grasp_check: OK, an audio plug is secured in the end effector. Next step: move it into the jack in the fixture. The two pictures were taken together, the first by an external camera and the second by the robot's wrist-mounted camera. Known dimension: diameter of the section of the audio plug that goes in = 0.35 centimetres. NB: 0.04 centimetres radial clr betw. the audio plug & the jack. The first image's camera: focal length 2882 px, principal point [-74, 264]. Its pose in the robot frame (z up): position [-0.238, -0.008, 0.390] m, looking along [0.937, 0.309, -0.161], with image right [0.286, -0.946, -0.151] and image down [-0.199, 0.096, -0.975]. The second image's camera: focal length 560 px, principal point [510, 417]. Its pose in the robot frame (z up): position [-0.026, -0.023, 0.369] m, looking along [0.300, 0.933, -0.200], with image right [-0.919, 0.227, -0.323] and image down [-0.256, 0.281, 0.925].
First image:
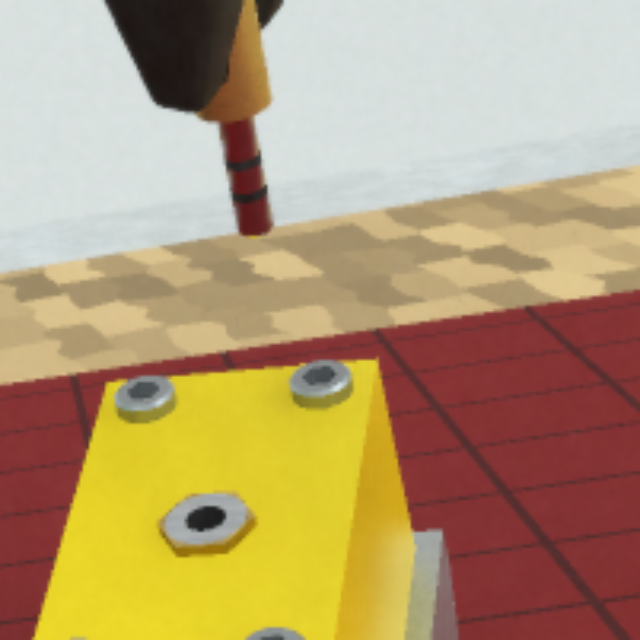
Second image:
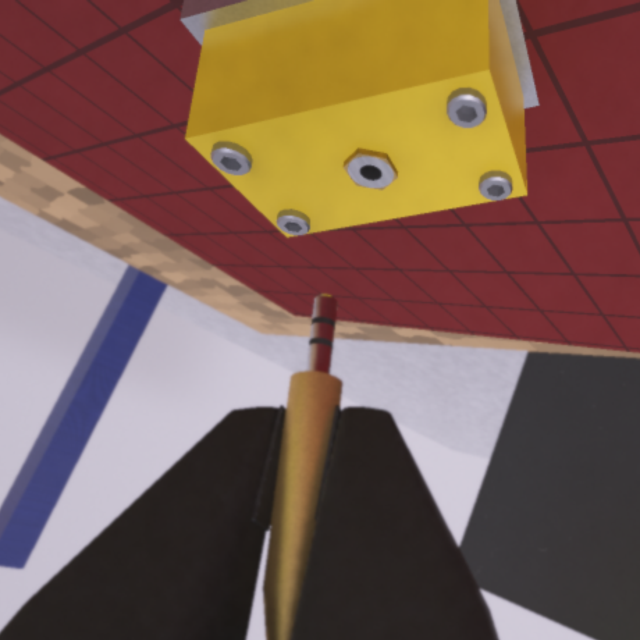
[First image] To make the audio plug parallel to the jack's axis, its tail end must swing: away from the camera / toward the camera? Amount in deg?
1° toward

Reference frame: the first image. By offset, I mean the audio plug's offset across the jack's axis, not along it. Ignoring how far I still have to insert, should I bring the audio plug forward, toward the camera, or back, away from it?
I should bring it back.

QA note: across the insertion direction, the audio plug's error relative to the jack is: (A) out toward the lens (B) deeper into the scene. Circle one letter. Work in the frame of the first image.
A

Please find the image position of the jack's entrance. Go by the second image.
[370, 172]

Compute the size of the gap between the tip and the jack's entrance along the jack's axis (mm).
33.8

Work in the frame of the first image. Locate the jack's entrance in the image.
[205, 518]

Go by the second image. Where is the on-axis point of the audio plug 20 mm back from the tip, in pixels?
[312, 418]

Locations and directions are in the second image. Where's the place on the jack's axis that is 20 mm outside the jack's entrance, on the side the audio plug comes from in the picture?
[365, 262]

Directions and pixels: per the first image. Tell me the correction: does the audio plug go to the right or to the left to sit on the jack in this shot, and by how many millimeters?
To the left, 11.4 millimeters

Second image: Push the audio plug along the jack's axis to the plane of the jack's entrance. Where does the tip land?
[340, 126]

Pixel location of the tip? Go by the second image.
[326, 298]

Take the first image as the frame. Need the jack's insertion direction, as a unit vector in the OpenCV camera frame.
[0.24, 0.84, 0.48]

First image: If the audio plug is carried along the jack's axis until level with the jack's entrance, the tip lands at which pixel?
[318, 511]

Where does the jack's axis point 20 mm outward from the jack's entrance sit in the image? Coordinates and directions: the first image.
[166, 359]

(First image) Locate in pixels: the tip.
[256, 231]
